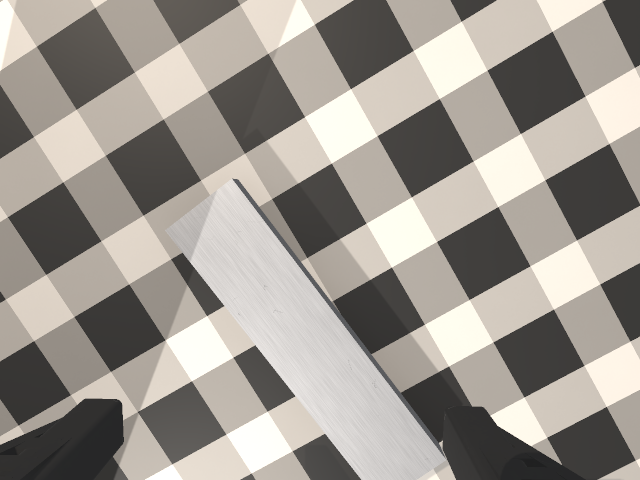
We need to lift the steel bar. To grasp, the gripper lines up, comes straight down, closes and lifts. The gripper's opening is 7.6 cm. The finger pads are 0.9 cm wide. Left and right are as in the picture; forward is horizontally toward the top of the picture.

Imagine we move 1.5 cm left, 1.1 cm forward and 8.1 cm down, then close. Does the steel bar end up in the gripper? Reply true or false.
false

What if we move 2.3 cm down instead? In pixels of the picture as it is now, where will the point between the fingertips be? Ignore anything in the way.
(290, 382)
